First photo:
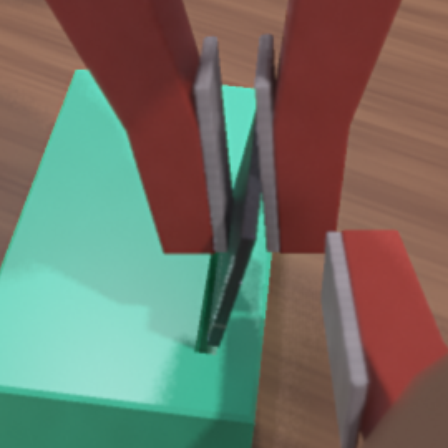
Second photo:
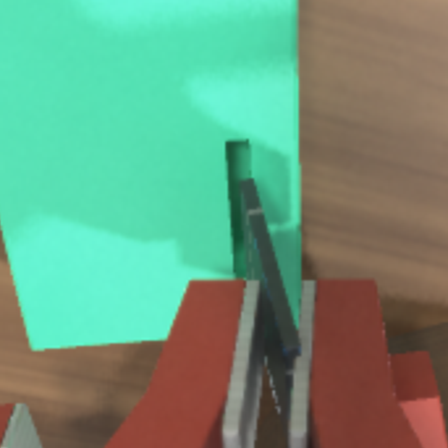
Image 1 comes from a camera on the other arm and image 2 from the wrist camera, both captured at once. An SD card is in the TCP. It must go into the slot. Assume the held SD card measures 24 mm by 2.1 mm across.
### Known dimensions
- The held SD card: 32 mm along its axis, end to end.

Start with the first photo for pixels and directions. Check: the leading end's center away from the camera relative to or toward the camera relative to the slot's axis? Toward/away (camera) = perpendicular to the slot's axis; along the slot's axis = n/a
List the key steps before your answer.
The first photo: leading end at [220, 284], slot at [213, 297]
The second photo: leading end at [250, 237], slot at [241, 212]
Let g be the gap along the axis, d the offset away from the first photo's camera, and s the offset to the right in the first photo
s ≈ 1.0 mm
In the first photo it looks 2.1 mm out along the axis: 0.67 g + 0.74 d = 2.1
In the second photo it looks 3.9 mm out along the axis: 0.53 g - 0.85 d - 0.04 s = 3.9
Solving: g = 4.9 mm, d = -1.6 mm
=> toward

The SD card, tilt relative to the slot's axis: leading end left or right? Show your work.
Leading end at [220, 284]
30 mm back along its center line: [254, 176]
If it were straight, that would be at [232, 144]
The difference has a component of 23.8 px right
At about 6.98 px/mm, that's 23.8 / 6.98 = 3.4 mm
Its rear end leans asin(3.4 / 30) = 7° that way, so its leading end points left
=> left

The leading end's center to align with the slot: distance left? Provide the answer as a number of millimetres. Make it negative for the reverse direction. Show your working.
Leading end at [220, 284], slot at [213, 297]
Gap along the axis ≈ 4.9 mm
Pushed straight in, it lands at [219, 304]
Its miss has a component of 5.8 px right
Scale that way ≈ 5.74 px/mm
Offset = 5.8 / 5.74 = 1.0 mm
=> 1.0

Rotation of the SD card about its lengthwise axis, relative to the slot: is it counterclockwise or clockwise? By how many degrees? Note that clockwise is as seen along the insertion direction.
counterclockwise, 1°

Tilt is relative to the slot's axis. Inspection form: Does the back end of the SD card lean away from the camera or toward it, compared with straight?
The back end leans 11° toward the camera.

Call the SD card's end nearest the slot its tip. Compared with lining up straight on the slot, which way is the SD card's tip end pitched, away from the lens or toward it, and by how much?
Away from the lens, 11°
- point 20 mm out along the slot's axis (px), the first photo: [220, 212]
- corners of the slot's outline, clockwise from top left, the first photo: [211, 244], [231, 247], [216, 355], [194, 352]
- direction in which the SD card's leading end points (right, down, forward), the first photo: [-0.15, 0.50, 0.85]
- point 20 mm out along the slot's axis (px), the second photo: [247, 288]
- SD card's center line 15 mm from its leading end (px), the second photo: [269, 309]
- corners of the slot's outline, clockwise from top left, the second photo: [224, 140], [249, 139], [256, 278], [234, 279]
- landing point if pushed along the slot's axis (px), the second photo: [248, 220]

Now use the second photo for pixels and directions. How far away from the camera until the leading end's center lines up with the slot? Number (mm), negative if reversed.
-1.5
